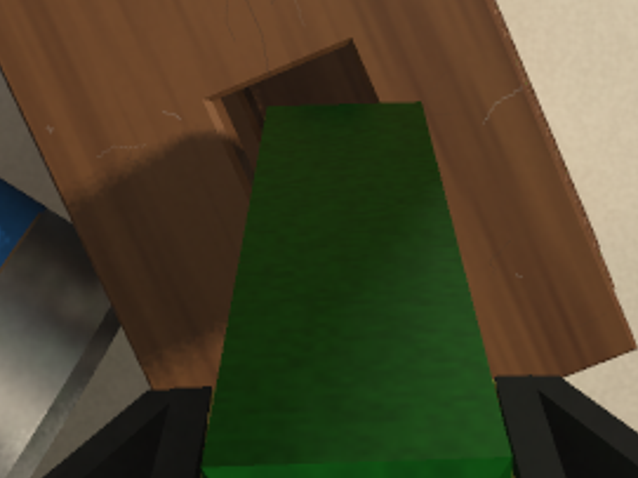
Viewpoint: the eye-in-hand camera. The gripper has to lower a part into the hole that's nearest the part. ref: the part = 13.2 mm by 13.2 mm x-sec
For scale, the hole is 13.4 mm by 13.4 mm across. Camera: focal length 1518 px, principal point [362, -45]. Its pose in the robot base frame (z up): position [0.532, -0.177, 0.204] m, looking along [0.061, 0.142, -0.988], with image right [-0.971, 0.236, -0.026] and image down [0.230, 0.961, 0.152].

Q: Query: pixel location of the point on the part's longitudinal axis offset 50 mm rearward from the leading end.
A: [355, 435]
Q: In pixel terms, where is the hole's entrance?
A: [309, 141]
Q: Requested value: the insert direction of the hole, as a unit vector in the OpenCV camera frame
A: [0.03, -0.15, 0.99]
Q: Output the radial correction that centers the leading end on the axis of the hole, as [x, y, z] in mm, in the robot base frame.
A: [3.2, -2.2, 0.0]
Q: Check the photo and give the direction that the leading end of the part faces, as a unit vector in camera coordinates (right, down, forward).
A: [-0.02, -0.13, 0.99]
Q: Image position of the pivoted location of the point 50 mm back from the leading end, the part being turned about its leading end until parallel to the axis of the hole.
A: [312, 453]
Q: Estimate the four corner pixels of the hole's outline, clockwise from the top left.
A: [211, 102], [348, 45], [406, 179], [271, 234]
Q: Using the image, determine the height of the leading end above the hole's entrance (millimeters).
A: 6 mm
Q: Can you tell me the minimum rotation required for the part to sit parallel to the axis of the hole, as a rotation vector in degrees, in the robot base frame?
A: [0, 3, 0]
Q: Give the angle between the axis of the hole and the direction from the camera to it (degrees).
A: 16°
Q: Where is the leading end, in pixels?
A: [346, 176]
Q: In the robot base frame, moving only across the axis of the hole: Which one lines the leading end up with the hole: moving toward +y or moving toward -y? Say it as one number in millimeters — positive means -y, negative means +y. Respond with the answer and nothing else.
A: 2
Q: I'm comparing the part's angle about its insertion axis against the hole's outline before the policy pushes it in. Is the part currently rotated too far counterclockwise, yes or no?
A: No.
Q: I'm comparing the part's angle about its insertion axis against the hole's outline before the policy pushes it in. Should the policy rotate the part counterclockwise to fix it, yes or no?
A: Yes.
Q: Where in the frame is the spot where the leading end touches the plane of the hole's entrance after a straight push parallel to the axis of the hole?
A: [349, 156]
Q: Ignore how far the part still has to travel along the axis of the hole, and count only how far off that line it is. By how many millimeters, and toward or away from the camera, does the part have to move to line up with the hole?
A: 1 mm toward the camera.
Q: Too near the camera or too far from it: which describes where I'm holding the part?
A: Too far from it.
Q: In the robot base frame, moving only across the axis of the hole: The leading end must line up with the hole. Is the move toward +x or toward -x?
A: +x
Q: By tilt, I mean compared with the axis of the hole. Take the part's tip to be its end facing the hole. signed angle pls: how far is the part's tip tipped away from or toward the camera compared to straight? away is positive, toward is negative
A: +2°
